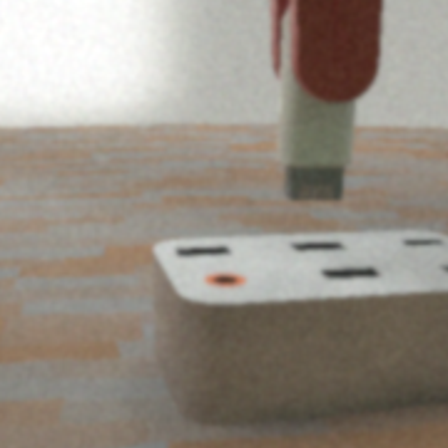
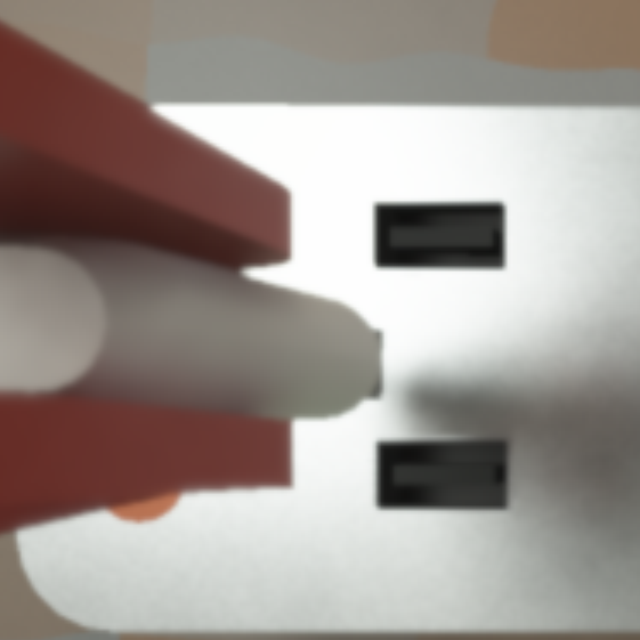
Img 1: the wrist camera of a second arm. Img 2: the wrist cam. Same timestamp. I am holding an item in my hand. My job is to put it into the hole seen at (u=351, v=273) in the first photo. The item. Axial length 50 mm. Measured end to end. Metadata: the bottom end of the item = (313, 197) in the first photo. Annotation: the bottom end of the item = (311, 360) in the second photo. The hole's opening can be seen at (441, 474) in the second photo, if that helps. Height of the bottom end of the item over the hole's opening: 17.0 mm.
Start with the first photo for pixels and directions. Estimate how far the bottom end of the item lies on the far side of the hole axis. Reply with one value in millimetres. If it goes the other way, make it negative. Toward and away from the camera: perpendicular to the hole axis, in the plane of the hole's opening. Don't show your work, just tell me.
8.0
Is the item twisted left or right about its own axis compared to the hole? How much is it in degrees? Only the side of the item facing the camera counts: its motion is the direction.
2.9° left
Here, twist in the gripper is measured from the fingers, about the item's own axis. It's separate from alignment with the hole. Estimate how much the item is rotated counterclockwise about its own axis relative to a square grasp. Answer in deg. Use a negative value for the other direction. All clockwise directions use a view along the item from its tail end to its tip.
-2.9
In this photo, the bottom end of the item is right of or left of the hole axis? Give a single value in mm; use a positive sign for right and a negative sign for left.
-10.7
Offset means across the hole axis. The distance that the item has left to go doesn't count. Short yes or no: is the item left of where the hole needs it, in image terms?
Yes
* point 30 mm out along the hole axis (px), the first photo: (358, 154)
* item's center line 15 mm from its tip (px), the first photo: (316, 139)
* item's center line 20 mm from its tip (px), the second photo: (215, 348)
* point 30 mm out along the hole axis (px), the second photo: (340, 486)
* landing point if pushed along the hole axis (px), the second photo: (372, 369)
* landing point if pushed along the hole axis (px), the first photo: (309, 262)
